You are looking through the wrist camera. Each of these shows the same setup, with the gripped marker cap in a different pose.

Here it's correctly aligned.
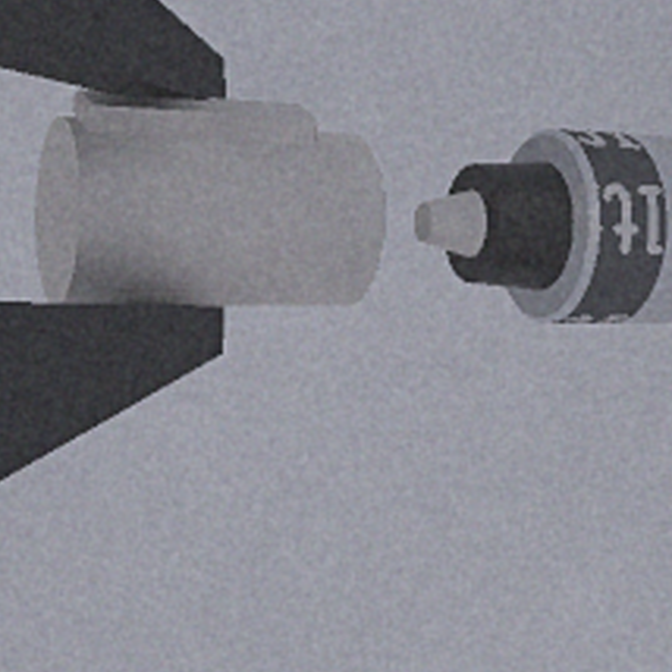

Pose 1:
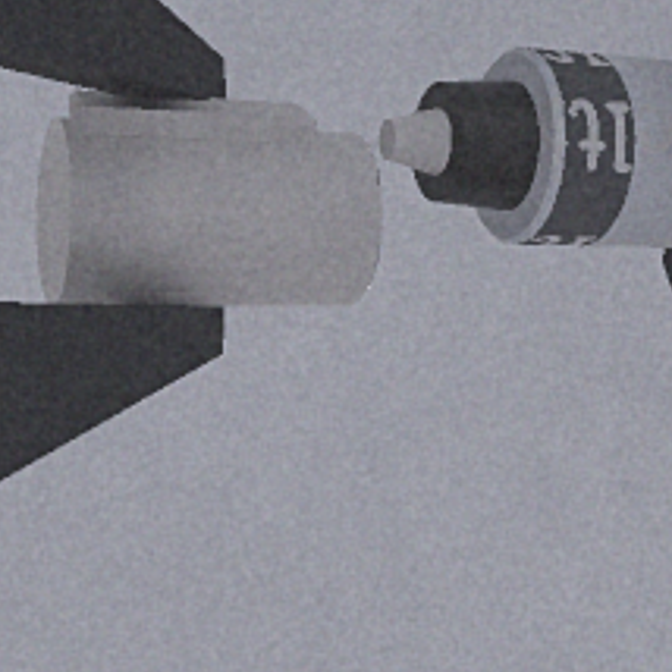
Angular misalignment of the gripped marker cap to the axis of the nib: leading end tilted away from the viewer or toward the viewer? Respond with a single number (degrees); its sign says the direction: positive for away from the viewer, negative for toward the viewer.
-2
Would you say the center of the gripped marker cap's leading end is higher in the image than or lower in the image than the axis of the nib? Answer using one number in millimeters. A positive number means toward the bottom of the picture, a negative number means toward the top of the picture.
8.2
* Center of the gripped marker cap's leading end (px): (351, 219)
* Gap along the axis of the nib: 4.2 mm

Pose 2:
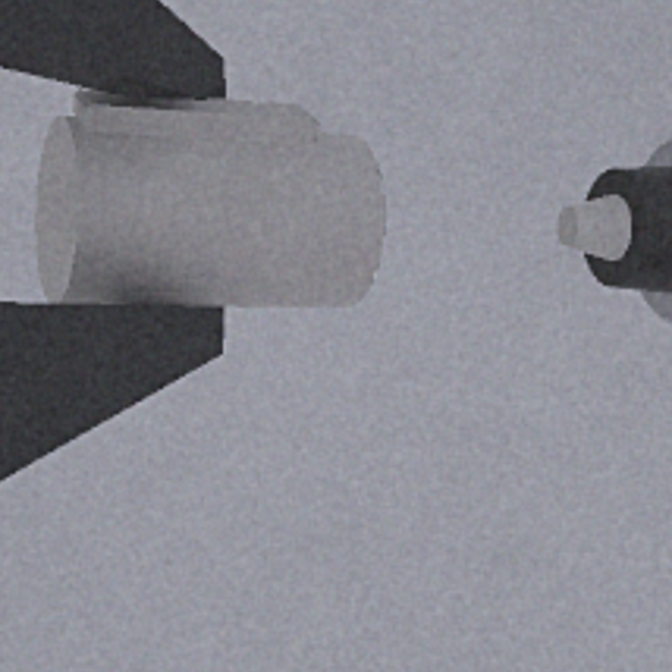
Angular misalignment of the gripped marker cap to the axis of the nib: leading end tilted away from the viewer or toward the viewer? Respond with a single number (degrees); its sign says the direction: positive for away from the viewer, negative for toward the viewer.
0
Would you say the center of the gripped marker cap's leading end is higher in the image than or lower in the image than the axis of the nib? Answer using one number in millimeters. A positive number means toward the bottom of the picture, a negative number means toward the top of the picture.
0.1
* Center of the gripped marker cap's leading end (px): (350, 221)
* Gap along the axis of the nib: 21.3 mm

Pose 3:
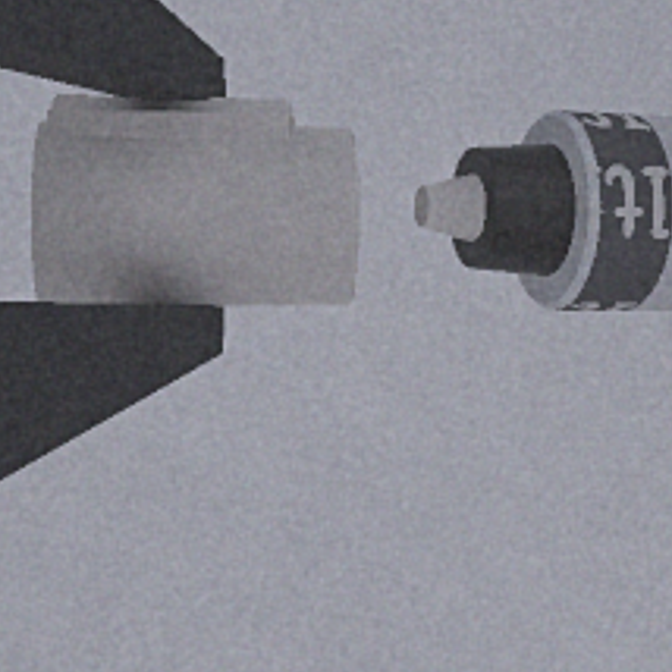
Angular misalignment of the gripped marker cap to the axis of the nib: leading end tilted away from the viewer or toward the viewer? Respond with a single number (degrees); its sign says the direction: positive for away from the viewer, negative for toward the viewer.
-13
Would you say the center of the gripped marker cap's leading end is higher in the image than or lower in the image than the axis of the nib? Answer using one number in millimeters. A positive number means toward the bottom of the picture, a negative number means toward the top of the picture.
1.2
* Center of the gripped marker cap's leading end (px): (351, 216)
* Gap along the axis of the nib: 8.2 mm

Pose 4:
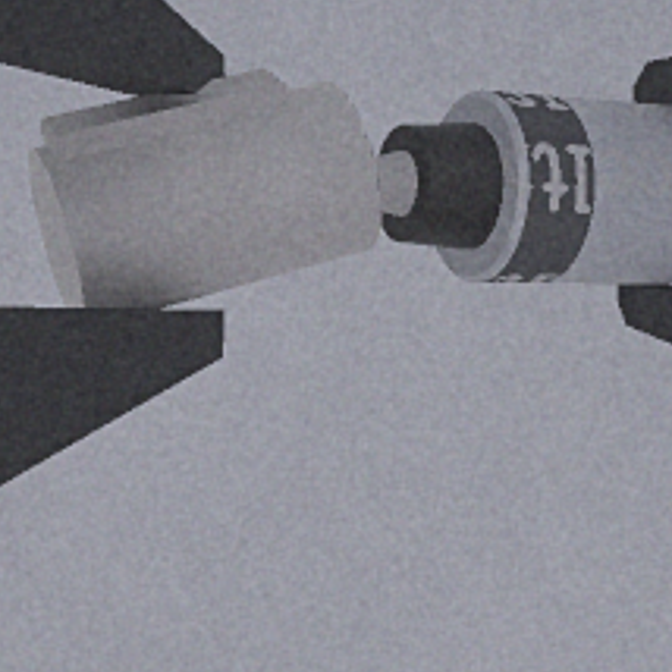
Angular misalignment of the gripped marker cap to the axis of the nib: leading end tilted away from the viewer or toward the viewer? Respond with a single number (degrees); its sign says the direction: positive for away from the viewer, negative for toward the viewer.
-7
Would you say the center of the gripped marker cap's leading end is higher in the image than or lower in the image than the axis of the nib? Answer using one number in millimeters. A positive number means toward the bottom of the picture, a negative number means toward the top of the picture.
-1.6
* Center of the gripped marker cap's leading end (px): (347, 165)
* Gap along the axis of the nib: 3.5 mm
